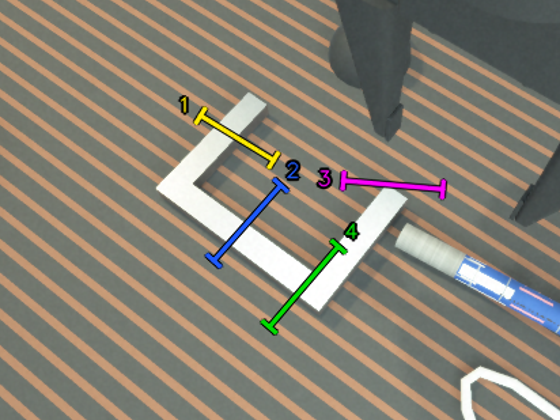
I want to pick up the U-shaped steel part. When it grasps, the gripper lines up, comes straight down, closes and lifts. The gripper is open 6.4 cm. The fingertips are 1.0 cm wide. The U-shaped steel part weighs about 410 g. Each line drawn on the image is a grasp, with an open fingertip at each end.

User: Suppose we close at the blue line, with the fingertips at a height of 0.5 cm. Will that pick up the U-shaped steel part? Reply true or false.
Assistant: true
